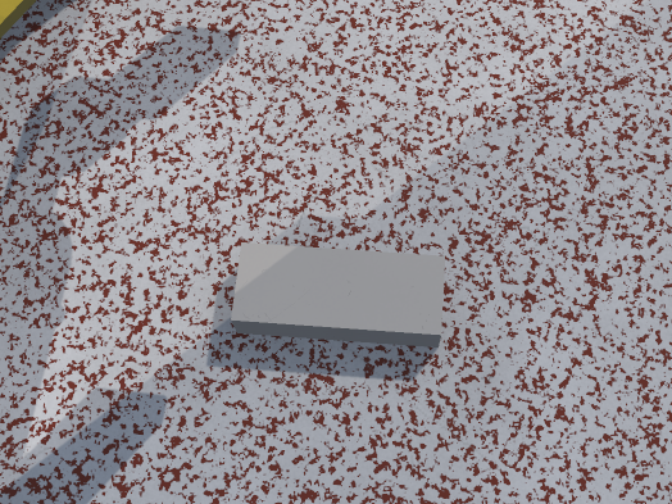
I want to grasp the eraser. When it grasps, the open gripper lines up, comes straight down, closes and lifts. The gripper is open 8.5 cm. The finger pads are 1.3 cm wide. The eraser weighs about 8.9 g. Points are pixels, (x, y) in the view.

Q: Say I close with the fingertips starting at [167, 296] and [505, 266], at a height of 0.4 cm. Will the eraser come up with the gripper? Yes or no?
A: Yes
